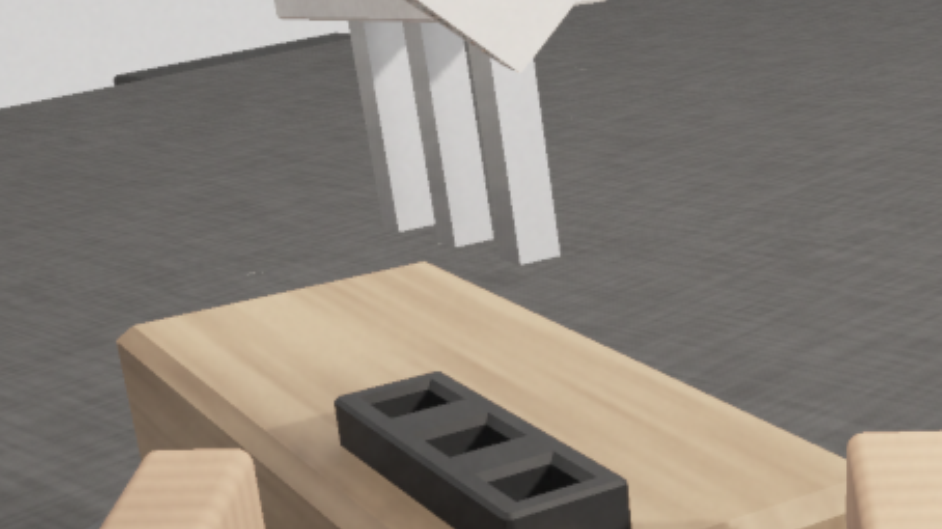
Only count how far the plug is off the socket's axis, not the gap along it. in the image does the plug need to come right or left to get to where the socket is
left

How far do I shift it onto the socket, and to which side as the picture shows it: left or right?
2 mm to the left

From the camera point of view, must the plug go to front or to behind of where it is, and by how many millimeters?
To front, 7 mm

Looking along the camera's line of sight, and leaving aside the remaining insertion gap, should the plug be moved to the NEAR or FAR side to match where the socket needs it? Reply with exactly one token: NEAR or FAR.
NEAR

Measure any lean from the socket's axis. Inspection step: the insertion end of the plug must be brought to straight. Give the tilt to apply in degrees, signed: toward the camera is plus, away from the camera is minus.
-4.0°

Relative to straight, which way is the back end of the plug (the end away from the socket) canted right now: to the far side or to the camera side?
Far side

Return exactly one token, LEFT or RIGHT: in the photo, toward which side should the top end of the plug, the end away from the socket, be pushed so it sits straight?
RIGHT
